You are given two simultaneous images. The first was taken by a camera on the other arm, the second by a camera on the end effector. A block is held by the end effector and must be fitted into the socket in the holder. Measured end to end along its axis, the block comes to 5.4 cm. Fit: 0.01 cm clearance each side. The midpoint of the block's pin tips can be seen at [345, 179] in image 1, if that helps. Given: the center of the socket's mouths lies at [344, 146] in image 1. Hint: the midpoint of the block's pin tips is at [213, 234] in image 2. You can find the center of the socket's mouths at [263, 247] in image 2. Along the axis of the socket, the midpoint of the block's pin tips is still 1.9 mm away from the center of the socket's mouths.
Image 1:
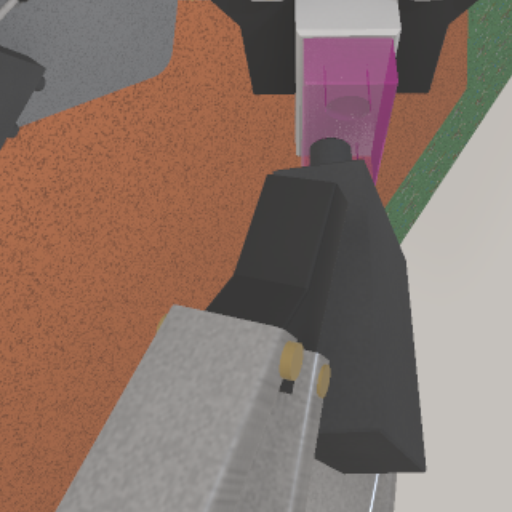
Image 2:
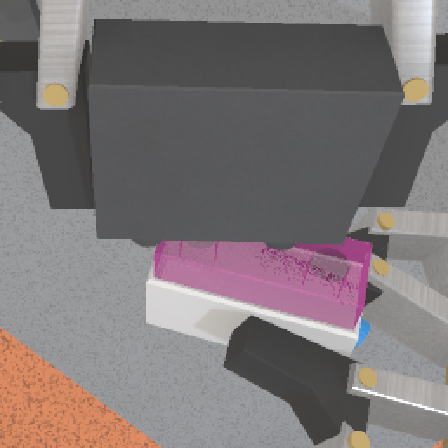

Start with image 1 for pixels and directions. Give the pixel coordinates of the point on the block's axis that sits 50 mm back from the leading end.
[357, 431]

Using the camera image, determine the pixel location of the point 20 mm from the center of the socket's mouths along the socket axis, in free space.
[349, 236]

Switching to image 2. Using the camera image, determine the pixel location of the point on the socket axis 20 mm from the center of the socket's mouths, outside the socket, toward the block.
[275, 195]

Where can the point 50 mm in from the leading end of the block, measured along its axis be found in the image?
[239, 71]

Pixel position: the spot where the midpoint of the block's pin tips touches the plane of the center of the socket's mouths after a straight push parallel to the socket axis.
[212, 239]

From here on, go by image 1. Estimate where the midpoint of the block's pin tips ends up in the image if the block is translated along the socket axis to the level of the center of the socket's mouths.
[345, 171]

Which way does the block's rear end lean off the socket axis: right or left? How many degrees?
Left, 1°

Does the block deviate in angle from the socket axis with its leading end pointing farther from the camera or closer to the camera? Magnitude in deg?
Farther, 1°

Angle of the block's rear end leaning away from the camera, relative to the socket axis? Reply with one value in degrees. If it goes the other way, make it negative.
-1

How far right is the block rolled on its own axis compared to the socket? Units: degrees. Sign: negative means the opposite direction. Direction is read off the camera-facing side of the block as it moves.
-16

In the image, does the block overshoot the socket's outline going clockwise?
No.

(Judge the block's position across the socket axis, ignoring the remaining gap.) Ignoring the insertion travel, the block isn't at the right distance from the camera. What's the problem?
It's too far from the camera.

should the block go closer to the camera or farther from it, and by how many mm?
closer to the camera, 12 mm
